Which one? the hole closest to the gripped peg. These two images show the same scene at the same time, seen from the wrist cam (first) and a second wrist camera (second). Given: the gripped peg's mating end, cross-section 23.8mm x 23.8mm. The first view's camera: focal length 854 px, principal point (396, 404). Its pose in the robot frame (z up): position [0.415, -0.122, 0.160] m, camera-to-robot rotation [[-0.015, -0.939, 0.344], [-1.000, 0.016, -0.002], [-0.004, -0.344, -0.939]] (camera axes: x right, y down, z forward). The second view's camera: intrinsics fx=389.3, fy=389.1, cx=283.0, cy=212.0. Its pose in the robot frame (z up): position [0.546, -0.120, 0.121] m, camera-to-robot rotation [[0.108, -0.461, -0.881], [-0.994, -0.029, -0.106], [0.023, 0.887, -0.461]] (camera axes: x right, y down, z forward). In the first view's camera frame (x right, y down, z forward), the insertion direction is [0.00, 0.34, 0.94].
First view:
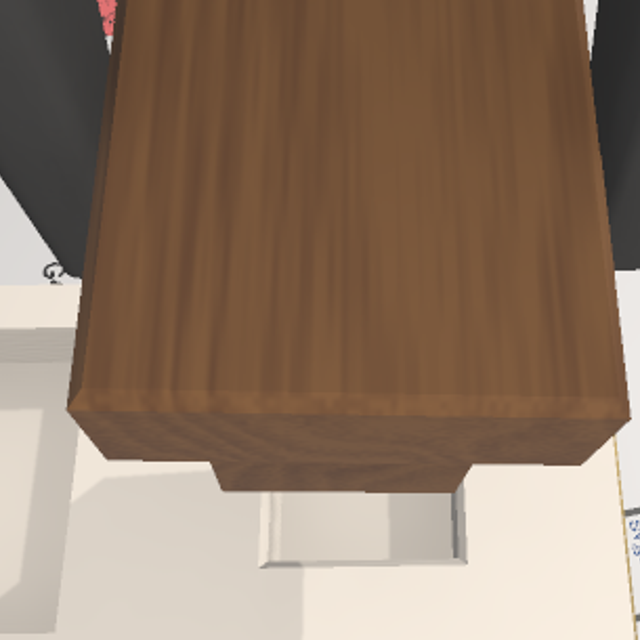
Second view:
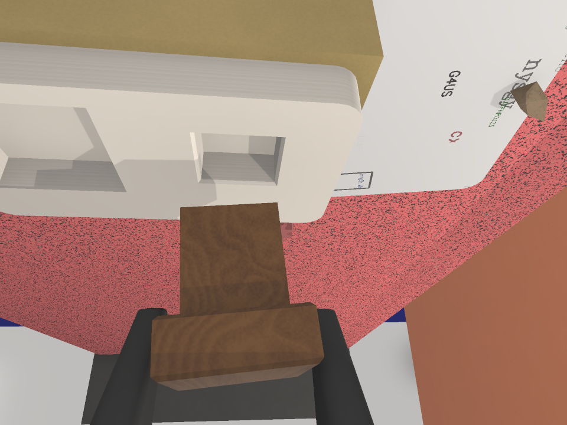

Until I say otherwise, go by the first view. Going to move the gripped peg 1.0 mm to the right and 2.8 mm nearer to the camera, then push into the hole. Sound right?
Not yet. Swing the gripped peg's back end 5.3° to the left, pivoting on its tip. Then make that move, and push it straight in.
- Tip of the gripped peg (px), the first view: (340, 384)
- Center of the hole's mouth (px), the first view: (362, 465)
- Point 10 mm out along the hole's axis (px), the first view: (359, 442)
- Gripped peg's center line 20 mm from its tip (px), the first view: (347, 299)
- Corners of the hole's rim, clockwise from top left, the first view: (273, 380), (452, 378), (459, 557), (266, 560)
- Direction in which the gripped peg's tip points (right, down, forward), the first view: [-0.09, 0.34, 0.94]
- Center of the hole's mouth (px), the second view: (238, 162)
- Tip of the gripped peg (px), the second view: (230, 225)
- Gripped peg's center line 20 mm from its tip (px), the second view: (234, 297)
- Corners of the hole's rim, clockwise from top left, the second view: (193, 134), (281, 139), (274, 184), (200, 181)
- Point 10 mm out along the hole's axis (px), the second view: (237, 190)
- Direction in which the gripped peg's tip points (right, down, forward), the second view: [-0.12, -0.89, 0.44]
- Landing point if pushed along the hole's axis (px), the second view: (233, 157)
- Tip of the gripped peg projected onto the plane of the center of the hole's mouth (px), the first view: (351, 447)

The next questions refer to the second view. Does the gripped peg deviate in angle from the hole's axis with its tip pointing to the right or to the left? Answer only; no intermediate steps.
Left

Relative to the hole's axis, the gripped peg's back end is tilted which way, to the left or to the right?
Right
